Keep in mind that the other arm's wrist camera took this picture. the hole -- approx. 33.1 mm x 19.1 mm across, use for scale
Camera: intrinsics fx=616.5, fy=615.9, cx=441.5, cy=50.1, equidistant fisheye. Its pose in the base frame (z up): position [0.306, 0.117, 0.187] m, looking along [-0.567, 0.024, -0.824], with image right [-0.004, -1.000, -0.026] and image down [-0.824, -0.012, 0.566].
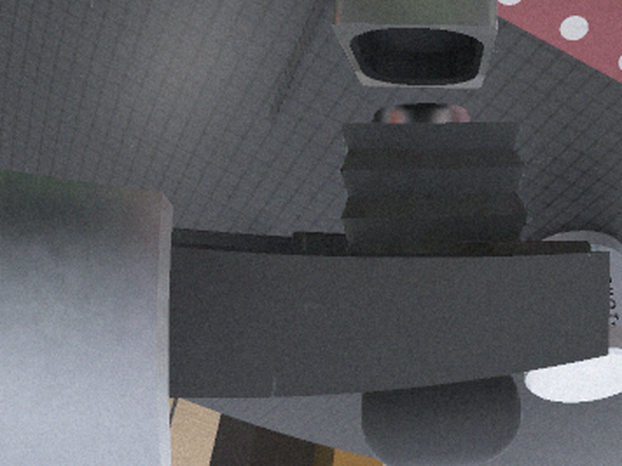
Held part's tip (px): (417, 122)
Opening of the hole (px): (418, 61)
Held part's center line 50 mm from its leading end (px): (426, 383)
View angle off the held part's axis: 77 degrees
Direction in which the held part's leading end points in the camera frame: [-0.04, -0.94, 0.33]
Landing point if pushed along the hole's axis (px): (418, 85)

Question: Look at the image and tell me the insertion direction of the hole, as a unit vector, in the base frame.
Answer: [0.63, 0.00, -0.78]

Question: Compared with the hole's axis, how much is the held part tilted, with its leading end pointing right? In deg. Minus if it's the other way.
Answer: -3

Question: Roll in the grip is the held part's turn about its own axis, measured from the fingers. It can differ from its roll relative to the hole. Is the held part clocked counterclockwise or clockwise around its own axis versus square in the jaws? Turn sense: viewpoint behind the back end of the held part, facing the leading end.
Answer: Counterclockwise

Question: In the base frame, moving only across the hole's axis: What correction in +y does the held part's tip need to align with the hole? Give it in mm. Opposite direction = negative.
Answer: -0.9

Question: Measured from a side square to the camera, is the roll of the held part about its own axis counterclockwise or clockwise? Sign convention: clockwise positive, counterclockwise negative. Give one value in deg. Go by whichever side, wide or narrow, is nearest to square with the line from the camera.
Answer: +5

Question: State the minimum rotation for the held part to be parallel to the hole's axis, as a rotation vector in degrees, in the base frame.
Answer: [-3, -3, -2]

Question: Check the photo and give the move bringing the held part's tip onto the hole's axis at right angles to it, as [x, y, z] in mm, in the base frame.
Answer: [13.7, -0.9, 11.0]

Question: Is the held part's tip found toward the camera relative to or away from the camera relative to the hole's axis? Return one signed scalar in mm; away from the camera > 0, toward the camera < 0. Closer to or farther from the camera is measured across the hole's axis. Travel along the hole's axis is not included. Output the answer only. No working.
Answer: +17.6

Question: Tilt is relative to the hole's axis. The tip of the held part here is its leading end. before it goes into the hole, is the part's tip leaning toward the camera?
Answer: no

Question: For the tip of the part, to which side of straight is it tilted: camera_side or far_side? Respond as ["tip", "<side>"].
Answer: ["tip", "far_side"]

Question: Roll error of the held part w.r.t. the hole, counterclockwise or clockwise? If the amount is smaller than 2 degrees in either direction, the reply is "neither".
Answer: Clockwise
